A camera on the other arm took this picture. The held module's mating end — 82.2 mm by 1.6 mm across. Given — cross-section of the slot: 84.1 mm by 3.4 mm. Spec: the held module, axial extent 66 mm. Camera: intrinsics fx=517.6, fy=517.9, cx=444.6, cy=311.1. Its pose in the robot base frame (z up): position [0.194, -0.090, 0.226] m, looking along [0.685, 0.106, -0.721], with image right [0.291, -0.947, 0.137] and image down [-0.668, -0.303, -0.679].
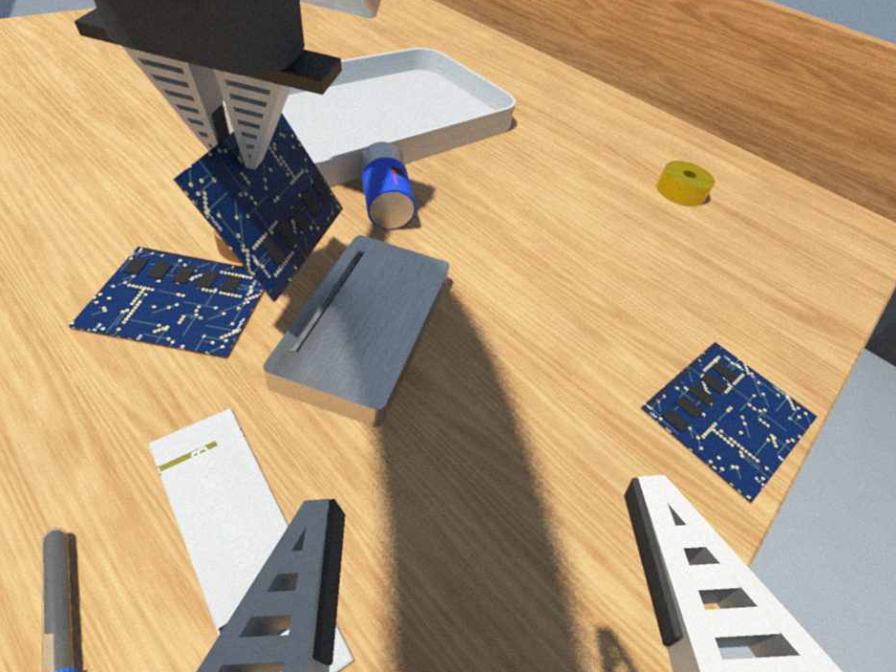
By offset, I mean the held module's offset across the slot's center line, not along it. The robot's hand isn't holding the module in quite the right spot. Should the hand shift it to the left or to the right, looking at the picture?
It should shift it to the right.

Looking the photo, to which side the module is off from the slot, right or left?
Left

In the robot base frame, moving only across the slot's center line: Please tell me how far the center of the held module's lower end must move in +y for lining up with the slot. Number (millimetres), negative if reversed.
-10.6

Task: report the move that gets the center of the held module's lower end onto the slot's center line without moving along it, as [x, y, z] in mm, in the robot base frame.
[-1.2, -10.6, 0.0]

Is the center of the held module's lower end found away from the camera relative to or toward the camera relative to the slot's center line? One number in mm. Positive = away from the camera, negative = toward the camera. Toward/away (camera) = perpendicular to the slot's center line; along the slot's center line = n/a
6.1

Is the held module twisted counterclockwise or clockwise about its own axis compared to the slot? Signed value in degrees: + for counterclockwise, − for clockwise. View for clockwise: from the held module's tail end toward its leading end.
3

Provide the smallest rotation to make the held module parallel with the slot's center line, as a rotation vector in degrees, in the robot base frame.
[35, 0, 0]

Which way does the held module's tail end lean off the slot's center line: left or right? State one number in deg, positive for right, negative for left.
-30

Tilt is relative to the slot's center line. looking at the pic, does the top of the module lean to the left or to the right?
left

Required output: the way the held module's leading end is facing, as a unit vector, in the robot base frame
[0.01, -0.57, -0.82]

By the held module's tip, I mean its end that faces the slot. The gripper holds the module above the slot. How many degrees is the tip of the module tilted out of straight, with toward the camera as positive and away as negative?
+18°

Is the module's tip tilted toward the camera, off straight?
Yes.

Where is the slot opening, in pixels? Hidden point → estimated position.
(331, 295)

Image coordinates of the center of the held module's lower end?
(312, 250)

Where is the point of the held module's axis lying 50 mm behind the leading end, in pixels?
(252, 166)

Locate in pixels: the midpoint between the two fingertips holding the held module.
(239, 159)

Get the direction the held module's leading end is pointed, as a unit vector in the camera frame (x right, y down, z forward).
[0.43, 0.73, 0.54]

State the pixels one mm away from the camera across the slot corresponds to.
1.3

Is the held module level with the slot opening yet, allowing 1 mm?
no

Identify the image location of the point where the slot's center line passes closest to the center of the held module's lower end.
(330, 257)

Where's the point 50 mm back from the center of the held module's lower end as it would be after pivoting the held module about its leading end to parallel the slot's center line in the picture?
(306, 166)

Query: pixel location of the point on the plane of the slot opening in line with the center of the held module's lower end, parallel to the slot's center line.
(314, 288)
